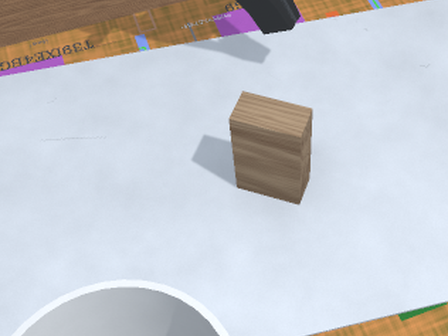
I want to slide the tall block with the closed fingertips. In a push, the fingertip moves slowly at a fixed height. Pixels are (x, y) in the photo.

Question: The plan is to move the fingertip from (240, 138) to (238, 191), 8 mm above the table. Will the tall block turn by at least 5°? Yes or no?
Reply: Yes
